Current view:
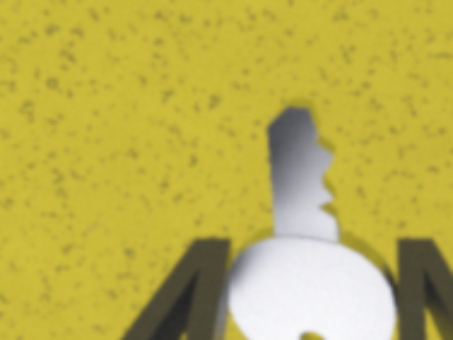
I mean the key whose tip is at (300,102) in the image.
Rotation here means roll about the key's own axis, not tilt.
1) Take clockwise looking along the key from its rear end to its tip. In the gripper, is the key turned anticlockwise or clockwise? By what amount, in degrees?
11 deg anticlockwise
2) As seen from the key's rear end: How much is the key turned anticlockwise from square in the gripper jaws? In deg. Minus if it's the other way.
+11
